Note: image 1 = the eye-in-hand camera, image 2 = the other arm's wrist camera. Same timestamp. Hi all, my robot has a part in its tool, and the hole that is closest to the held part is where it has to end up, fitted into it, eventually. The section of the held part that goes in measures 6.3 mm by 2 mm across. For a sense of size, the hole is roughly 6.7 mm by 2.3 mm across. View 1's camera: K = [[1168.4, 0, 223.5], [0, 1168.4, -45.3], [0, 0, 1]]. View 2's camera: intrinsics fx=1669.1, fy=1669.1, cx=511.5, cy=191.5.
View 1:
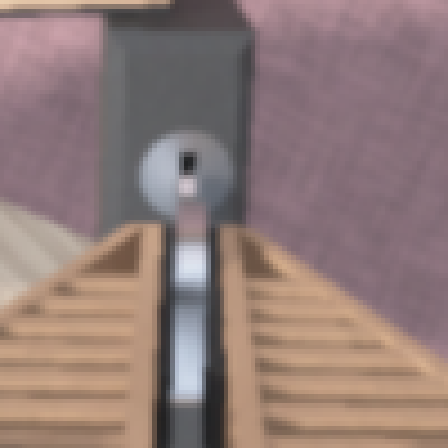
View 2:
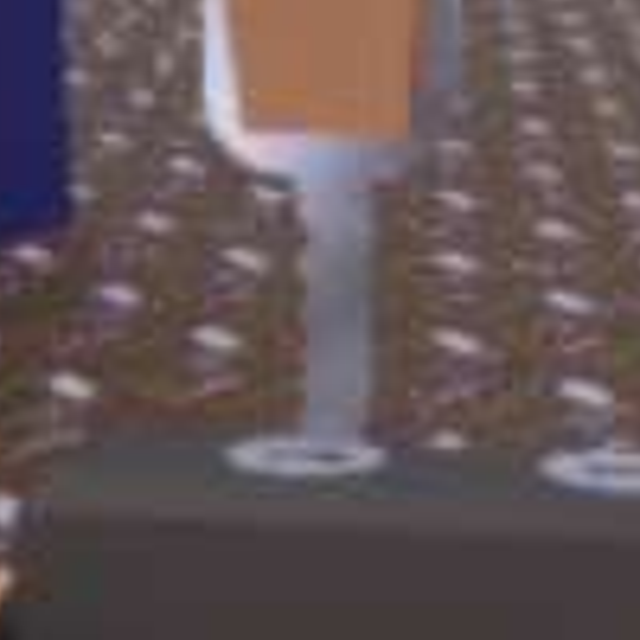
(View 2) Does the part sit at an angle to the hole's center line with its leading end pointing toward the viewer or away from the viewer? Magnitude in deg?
Away, 6°
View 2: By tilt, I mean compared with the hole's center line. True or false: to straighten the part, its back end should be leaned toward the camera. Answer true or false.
false
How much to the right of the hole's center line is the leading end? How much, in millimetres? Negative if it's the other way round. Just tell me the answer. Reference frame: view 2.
+1.8
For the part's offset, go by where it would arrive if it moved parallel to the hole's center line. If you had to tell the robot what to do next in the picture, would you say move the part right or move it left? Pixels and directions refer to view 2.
I'd say move it left.
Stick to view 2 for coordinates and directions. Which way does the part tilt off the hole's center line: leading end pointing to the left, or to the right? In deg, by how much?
Right, 1°
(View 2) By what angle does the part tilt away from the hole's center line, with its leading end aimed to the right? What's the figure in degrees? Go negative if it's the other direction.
+1
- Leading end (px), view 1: [187, 189]
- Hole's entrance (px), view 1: [186, 175]
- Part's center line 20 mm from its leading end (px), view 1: [187, 252]
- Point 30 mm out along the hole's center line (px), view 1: [214, 276]
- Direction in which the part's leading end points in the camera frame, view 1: [-0.03, -0.17, 0.98]
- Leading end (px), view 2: [329, 451]
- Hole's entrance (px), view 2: [306, 456]
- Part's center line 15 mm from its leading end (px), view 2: [331, 262]
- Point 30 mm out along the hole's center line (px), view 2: [319, 70]
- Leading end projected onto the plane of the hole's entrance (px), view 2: [329, 456]
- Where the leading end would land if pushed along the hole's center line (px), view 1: [186, 188]
